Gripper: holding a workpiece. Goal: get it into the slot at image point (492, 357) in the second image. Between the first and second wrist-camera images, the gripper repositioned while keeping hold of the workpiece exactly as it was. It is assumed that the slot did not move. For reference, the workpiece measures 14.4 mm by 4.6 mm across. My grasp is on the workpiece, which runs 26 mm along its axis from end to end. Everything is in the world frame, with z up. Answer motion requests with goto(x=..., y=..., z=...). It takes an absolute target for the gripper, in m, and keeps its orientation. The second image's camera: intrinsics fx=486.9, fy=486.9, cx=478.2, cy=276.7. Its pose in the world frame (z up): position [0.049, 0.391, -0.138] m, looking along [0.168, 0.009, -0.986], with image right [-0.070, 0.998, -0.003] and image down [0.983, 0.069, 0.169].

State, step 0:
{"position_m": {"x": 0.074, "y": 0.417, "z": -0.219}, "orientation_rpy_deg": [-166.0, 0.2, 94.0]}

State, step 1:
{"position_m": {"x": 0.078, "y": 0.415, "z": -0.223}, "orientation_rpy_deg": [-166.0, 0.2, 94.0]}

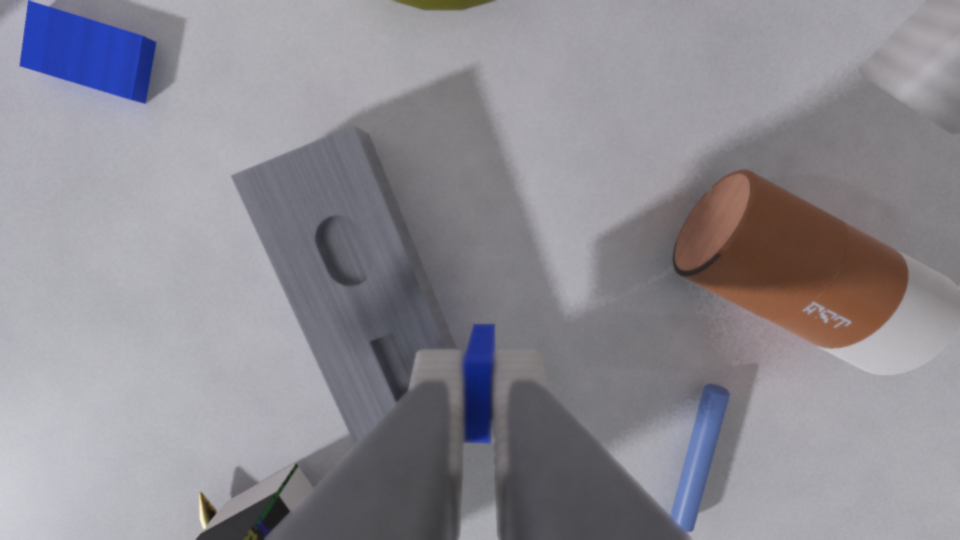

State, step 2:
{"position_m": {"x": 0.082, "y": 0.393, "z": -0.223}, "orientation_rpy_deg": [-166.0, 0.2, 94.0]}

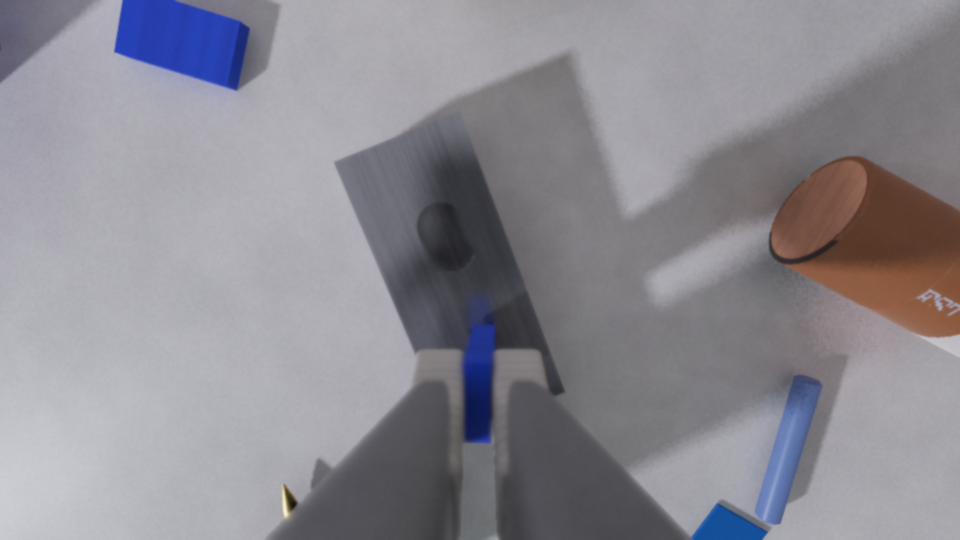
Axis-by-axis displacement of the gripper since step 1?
{"x": 0.004, "y": -0.022, "z": 0.000}
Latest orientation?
[-166.0, 0.2, 94.0]
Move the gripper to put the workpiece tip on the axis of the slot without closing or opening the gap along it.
goto(x=0.083, y=0.395, z=-0.223)
